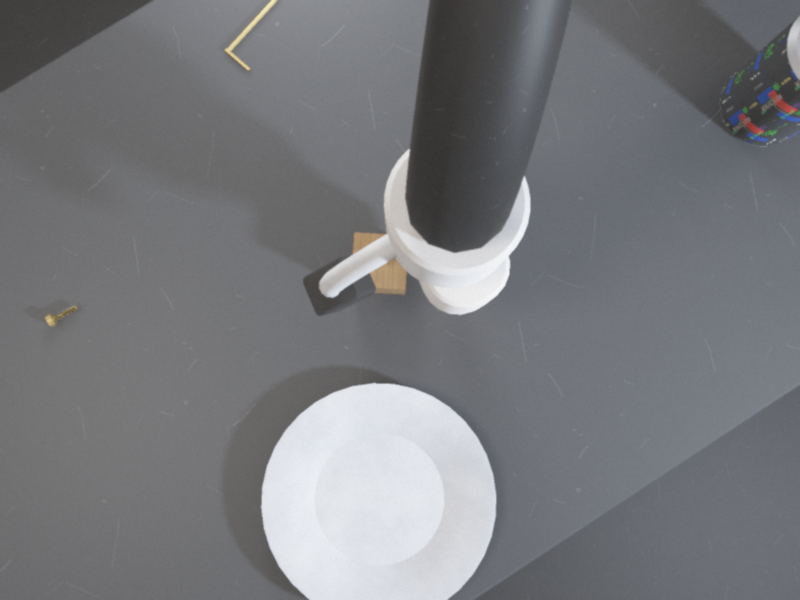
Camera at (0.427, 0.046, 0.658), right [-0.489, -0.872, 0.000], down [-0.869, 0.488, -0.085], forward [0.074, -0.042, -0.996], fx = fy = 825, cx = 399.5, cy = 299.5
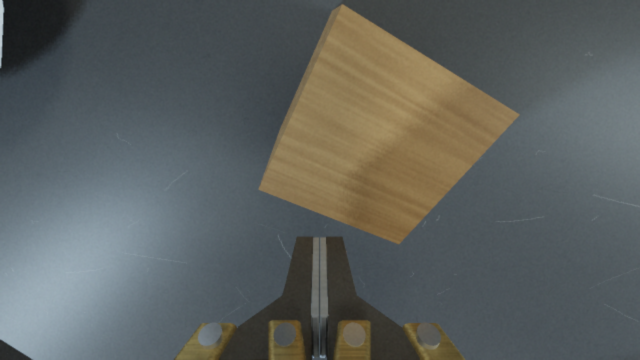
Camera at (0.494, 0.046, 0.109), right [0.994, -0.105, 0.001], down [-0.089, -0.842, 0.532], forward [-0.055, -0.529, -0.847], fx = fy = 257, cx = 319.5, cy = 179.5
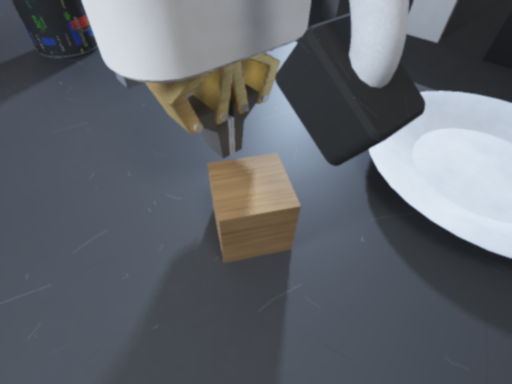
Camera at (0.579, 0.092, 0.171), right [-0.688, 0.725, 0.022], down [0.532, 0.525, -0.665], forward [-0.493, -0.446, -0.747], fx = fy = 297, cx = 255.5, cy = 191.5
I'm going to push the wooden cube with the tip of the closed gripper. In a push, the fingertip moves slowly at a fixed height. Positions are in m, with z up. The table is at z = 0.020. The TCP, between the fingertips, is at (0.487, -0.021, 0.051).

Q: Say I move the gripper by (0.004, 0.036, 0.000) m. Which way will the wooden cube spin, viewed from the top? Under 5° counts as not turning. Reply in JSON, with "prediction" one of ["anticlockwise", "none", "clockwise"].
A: {"prediction": "clockwise"}
